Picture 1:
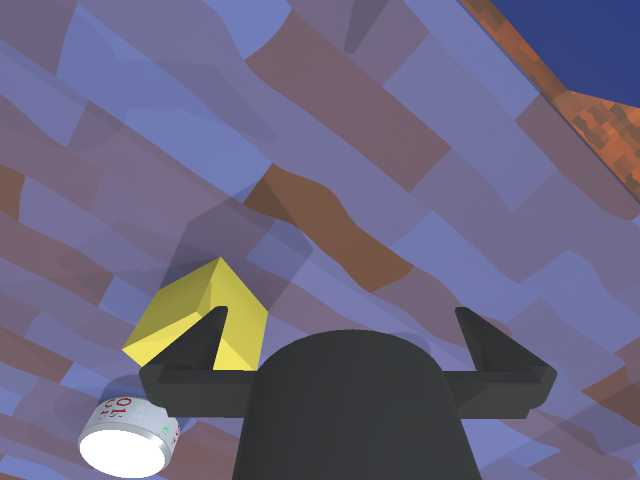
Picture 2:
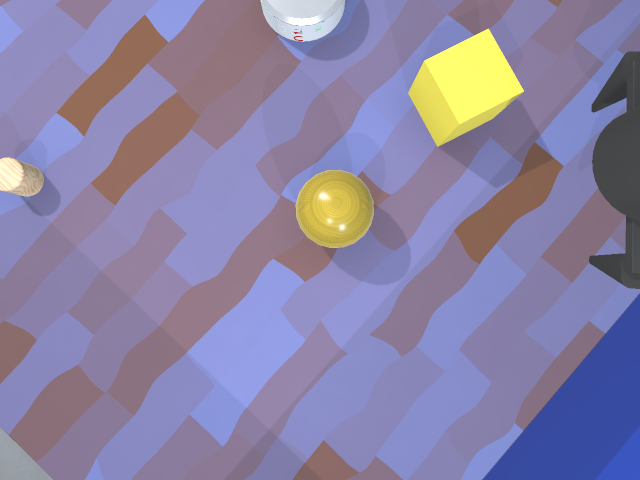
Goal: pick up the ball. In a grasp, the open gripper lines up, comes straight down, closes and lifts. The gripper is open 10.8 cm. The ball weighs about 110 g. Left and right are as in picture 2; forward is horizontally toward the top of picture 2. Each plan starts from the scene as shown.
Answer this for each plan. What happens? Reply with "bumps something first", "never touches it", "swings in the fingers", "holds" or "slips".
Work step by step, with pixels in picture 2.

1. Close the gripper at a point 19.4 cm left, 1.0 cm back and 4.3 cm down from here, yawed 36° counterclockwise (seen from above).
Open fingertips: [295, 153] and [364, 260]
Their height above the table: 5.8 cm
Way in: clear.
The fingers overlap it by 1.3 cm from their tips.
They meet a corner or a slope.
That's too steep for friction to hold.
Answer: slips

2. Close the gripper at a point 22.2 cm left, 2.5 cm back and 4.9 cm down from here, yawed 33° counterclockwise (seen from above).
Open fingertips: [266, 170] and [327, 279]
Their height above the table: 5.1 cm
Way in: clear.
Between the pads: nothing. They close 0.3 cm to the side of it.
Answer: never touches it
